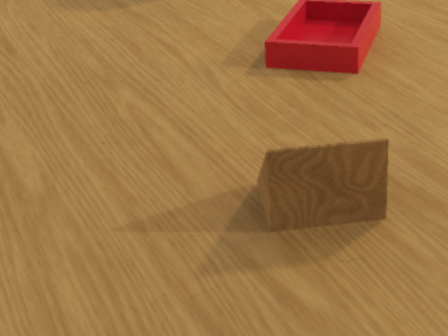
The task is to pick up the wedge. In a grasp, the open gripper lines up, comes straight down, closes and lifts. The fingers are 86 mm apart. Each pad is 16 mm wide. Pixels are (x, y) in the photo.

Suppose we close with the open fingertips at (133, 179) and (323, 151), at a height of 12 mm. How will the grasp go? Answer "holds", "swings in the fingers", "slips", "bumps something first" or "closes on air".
closes on air
